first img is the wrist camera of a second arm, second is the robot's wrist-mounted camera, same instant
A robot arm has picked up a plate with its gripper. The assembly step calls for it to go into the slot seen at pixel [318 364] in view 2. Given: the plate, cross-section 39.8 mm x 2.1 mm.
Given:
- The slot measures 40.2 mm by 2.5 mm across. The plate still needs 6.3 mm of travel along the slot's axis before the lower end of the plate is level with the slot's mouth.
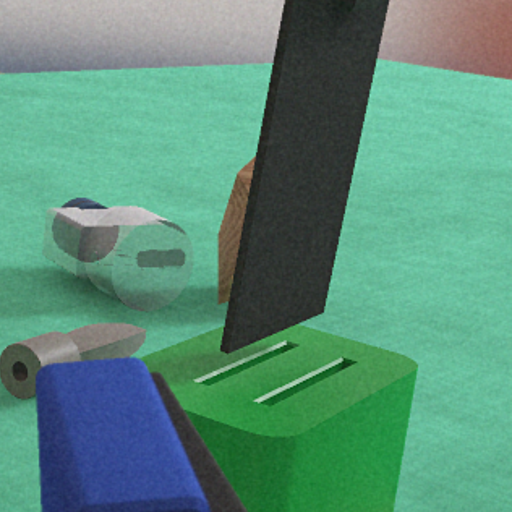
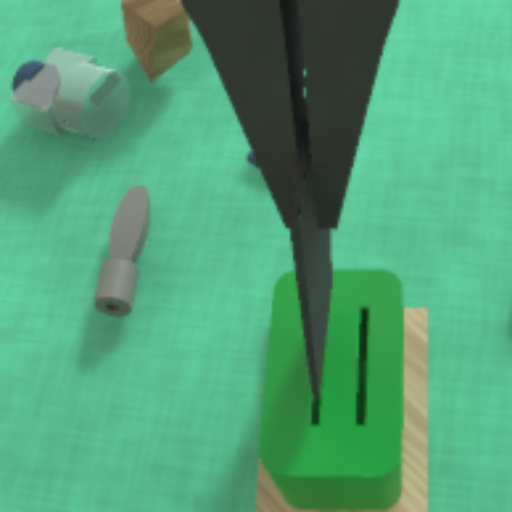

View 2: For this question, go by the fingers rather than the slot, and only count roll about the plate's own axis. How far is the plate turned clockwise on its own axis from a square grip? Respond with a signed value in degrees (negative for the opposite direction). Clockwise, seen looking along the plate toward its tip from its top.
2
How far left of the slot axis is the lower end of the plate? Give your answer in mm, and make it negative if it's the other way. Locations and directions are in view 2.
-3.4
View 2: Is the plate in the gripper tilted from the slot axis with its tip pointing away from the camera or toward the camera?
away
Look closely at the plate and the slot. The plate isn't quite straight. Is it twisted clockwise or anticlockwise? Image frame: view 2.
clockwise
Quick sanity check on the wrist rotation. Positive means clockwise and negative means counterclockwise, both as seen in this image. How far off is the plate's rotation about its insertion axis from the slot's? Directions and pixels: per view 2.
3°
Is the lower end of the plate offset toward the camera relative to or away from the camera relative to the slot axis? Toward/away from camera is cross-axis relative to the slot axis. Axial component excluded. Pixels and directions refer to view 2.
away
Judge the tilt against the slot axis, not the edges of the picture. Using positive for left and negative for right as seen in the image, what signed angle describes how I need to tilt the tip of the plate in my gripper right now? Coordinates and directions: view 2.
-3°
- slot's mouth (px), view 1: [249, 361]
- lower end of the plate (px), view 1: [274, 331]
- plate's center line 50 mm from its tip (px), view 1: [318, 107]
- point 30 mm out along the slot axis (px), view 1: [268, 226]
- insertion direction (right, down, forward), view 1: [-0.09, 0.97, 0.23]
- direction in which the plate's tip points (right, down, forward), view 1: [-0.11, 0.94, 0.31]
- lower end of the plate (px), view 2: [323, 338]
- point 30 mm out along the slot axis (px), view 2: [305, 319]
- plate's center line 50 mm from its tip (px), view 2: [316, 258]
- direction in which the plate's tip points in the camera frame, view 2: [-0.01, 0.33, 0.94]
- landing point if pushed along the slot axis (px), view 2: [325, 347]
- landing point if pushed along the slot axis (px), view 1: [270, 358]
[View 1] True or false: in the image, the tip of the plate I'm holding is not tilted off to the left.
False
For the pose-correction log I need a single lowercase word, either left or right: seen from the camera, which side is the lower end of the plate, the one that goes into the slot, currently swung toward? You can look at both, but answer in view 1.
left
